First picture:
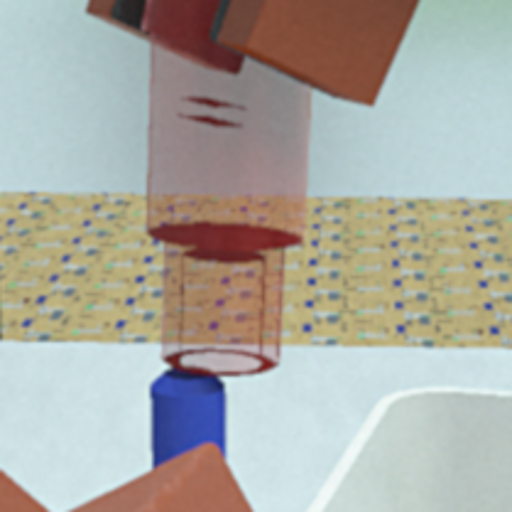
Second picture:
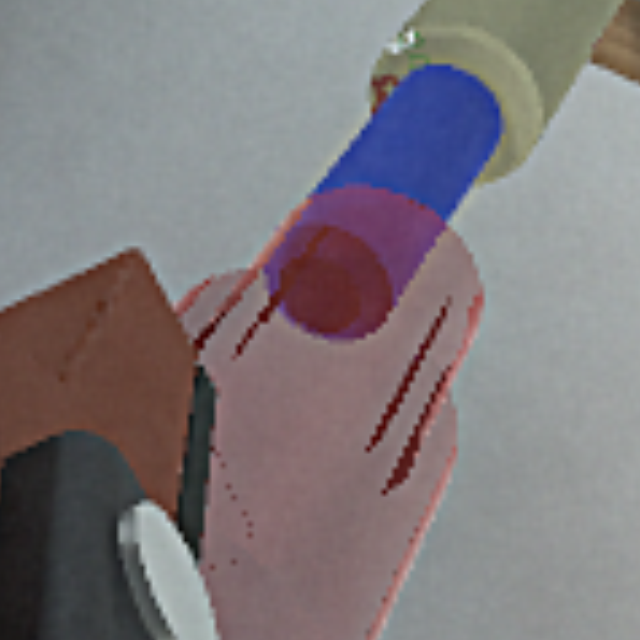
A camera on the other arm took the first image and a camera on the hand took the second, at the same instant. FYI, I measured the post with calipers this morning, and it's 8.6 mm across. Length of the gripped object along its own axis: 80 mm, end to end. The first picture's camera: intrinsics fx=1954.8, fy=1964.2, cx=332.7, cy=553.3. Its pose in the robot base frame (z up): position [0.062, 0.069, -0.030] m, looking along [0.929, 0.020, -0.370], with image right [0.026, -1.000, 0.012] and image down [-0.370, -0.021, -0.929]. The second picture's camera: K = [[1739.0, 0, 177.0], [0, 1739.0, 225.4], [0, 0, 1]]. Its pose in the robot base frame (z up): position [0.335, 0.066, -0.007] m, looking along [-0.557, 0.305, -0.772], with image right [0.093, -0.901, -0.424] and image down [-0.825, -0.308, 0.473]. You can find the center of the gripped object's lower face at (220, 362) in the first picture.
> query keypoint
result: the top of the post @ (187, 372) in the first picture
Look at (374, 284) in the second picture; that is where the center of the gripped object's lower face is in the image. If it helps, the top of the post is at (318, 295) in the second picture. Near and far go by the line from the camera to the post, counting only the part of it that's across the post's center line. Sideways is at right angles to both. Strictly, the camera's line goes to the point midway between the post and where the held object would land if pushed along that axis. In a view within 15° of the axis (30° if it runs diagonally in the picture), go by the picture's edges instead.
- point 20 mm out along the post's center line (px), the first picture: (184, 193)
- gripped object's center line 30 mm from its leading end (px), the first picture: (230, 90)
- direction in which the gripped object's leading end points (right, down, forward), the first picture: [-0.06, 0.94, 0.33]
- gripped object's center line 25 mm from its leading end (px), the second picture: (226, 529)
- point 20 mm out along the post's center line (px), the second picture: (182, 485)
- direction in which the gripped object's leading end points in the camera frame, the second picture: [0.38, -0.45, 0.81]
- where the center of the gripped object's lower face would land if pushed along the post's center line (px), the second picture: (377, 280)
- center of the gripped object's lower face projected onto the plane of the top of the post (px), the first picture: (220, 366)

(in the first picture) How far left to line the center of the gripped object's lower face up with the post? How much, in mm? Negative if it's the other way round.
3.7

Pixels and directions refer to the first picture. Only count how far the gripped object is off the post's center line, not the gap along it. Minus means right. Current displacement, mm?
-3.7 mm

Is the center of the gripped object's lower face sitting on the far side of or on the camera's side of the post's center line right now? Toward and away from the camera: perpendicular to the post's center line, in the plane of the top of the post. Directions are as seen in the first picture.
far side

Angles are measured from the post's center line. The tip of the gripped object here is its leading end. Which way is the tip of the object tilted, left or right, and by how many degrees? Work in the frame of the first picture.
Left, 2.7 degrees
